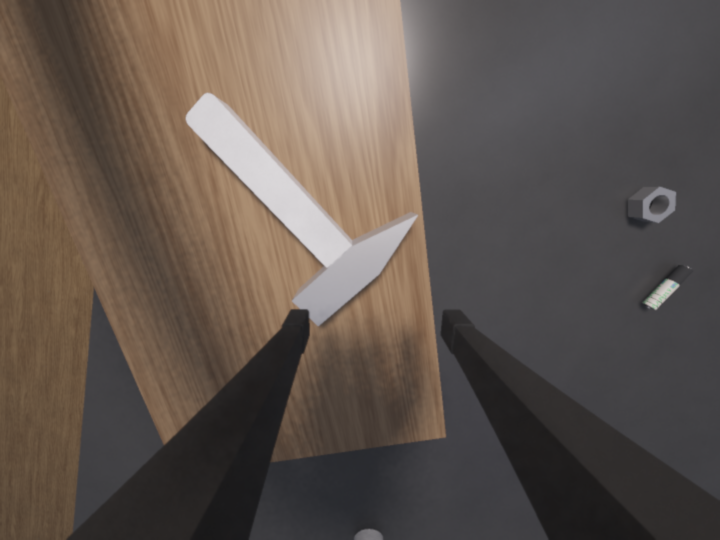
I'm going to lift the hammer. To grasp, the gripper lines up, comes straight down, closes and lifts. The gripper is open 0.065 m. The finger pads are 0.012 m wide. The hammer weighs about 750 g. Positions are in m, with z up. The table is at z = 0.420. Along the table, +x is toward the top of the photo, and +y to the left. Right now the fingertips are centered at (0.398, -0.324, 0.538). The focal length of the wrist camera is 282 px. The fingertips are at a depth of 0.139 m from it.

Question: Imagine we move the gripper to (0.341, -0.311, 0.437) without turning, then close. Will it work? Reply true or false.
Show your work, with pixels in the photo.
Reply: Open fingertips: (316, 330) and (389, 331)
Their height above the table: 0.017 m
Way in: clear.
Between the pads: nothing. They close 0.005 m to the side of it.
Answer: false

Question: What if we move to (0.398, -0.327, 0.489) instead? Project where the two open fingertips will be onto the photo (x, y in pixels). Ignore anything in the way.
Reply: (326, 289) and (424, 289)

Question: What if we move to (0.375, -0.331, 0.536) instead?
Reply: (325, 360) and (450, 360)

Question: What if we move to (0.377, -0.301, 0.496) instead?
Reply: (286, 323) and (385, 323)

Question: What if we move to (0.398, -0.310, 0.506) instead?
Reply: (295, 299) and (403, 299)
